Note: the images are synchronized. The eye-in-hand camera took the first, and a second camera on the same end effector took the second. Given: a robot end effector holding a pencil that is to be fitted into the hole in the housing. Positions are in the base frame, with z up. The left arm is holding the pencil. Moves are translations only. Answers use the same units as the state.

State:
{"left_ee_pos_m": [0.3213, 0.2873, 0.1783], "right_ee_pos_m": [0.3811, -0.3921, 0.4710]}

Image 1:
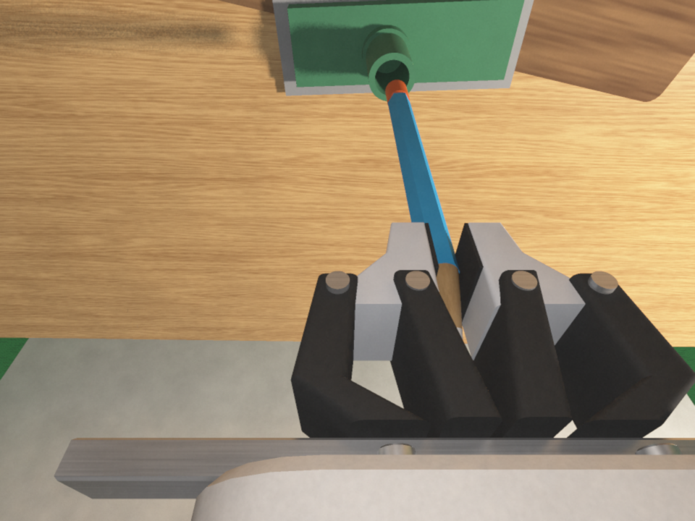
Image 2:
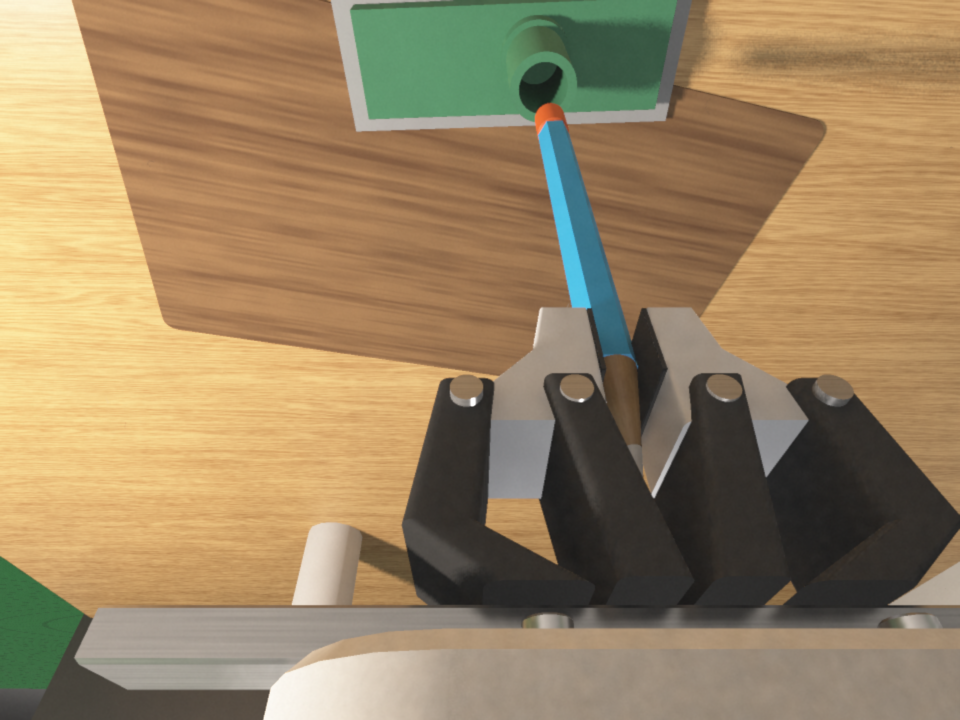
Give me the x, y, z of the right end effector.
[0.3811, -0.3921, 0.4710]

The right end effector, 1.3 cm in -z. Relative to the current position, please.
[0.0000, 0.0000, -0.0130]
